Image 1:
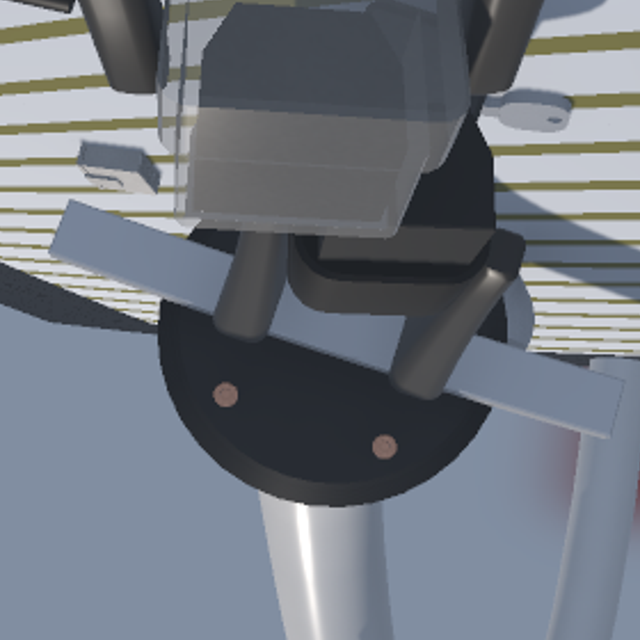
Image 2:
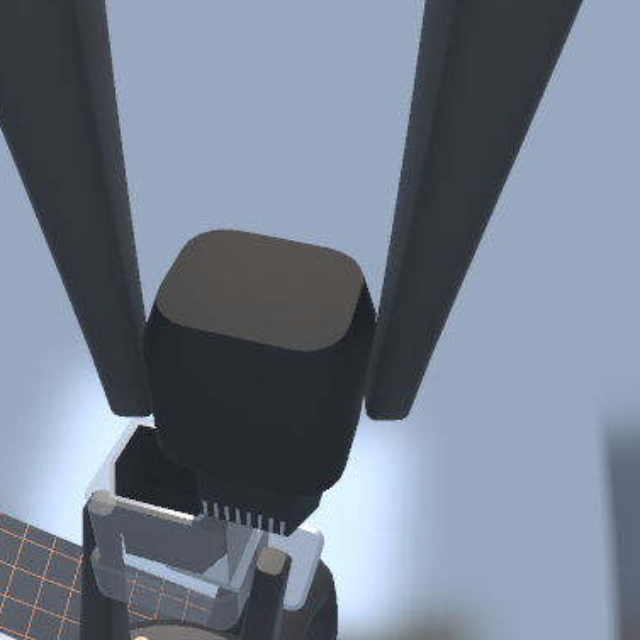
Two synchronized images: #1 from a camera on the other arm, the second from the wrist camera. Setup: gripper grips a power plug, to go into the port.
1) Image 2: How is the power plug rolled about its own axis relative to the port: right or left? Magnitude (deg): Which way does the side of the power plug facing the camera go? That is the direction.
Right, 1°

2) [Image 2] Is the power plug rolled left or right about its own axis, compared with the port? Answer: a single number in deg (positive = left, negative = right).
-1

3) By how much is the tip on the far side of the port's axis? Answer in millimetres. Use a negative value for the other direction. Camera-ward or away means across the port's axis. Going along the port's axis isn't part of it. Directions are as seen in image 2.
-6.8

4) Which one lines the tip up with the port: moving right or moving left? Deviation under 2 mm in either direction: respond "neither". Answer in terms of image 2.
Left

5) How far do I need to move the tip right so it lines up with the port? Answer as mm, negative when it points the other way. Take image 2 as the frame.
-12.2

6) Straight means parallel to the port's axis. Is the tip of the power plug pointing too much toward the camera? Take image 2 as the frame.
No

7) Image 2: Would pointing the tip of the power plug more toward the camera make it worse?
No
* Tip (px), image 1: (413, 162)
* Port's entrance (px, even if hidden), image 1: (287, 151)
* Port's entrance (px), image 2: (174, 469)
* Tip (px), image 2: (259, 483)
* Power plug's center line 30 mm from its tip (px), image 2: (260, 333)
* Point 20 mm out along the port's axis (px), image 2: (164, 364)
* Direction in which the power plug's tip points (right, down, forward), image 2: [0.00, 0.58, 0.82]
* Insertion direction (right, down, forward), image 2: [-0.01, 0.71, 0.71]
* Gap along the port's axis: 3.4 mm
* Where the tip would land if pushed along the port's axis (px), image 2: (259, 499)
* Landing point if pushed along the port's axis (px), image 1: (419, 145)
